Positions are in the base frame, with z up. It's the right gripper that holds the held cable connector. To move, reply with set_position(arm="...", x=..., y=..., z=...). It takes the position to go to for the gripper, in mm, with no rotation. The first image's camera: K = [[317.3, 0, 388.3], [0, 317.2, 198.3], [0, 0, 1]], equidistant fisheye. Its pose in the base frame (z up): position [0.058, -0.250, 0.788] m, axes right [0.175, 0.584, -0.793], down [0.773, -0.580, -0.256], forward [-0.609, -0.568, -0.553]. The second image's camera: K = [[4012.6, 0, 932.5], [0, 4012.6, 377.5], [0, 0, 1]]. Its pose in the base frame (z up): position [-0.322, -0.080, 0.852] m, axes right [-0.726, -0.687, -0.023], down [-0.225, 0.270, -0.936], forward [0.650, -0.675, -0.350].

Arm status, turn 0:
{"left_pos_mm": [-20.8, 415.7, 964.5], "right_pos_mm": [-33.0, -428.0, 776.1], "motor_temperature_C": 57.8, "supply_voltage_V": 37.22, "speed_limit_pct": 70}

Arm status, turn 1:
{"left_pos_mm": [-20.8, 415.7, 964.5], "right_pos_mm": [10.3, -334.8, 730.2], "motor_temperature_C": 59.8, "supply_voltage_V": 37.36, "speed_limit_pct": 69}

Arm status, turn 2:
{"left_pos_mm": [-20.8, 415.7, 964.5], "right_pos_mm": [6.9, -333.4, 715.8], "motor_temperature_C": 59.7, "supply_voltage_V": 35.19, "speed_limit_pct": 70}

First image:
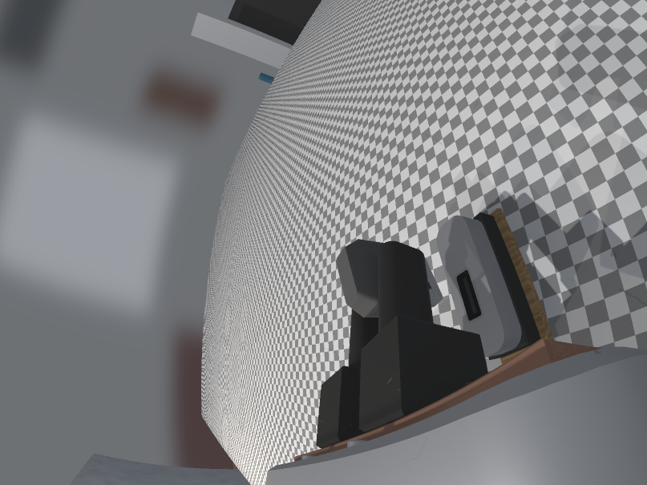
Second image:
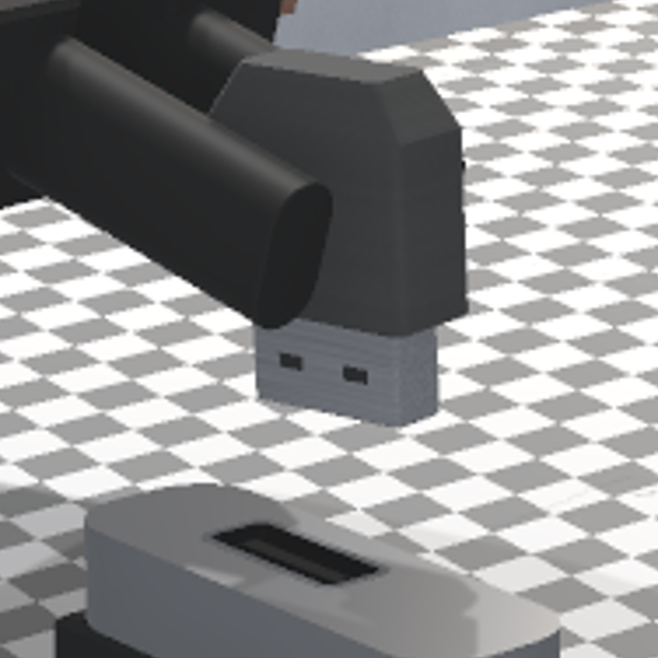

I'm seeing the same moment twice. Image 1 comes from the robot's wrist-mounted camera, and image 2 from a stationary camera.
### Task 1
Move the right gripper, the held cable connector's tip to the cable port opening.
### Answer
set_position(arm="right", x=13.7, y=-329.6, z=697.6)

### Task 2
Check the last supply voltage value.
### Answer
35.19 V

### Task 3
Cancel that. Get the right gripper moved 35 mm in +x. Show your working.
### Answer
Now at [6.9, -333.4, 715.8]
Move by [35.0, 0.0, 0.0]
x: 6.9 + 35.0 = 41.9
y: -333.4 + 0.0 = -333.4
z: 715.8 + 0.0 = 715.8
Final answer: set_position(arm="right", x=41.9, y=-333.4, z=715.8)

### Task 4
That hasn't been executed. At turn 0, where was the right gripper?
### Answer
[-33.0, -428.0, 776.1]
